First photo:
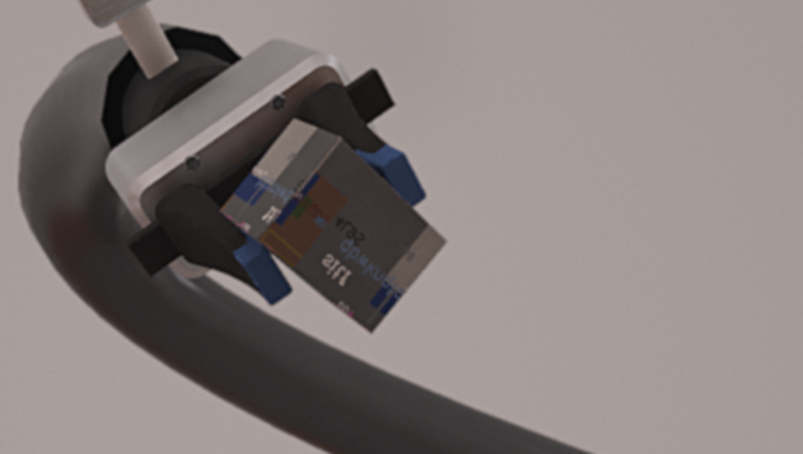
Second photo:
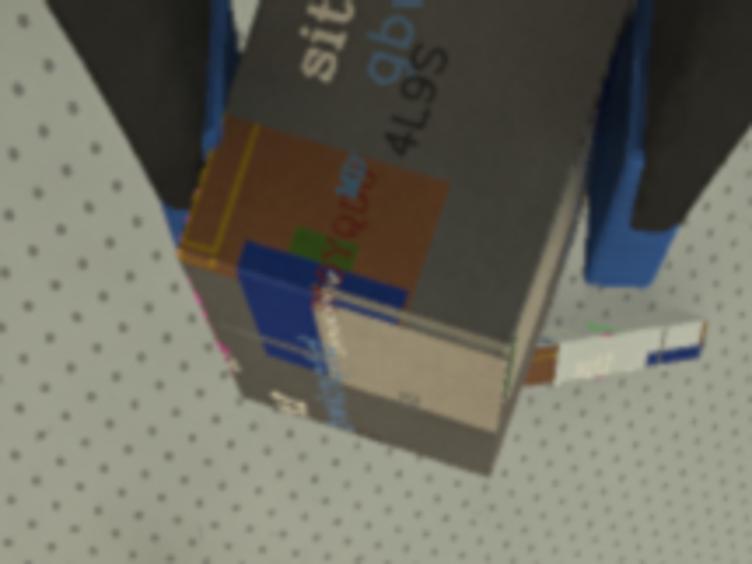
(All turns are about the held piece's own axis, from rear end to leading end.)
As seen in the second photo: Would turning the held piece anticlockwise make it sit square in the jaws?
Yes
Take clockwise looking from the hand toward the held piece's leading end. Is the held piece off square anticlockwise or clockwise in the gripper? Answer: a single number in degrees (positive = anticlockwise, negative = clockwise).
-16.0
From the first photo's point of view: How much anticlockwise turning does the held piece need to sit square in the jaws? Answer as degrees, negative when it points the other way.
-16.0
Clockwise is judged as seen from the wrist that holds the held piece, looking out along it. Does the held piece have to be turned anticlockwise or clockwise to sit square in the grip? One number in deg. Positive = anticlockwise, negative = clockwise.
16.0
